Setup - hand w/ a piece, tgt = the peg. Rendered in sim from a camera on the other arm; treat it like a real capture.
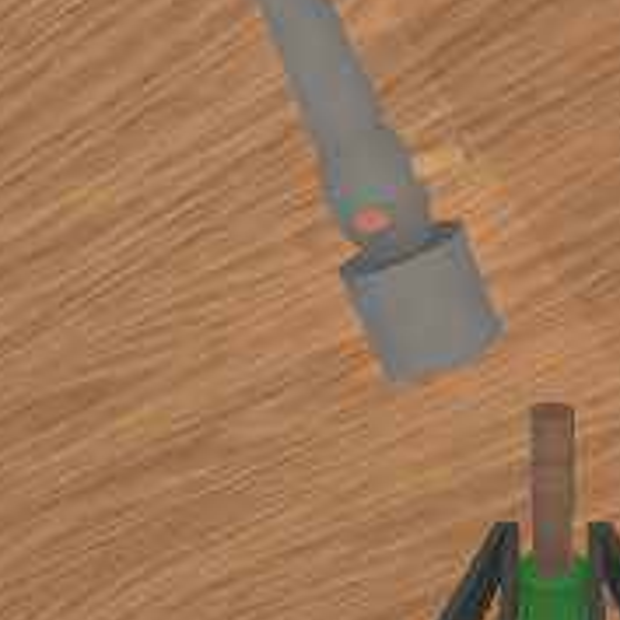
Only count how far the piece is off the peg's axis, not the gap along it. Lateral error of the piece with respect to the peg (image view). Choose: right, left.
Left

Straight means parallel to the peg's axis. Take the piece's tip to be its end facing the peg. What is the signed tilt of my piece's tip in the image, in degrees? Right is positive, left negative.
18.9°
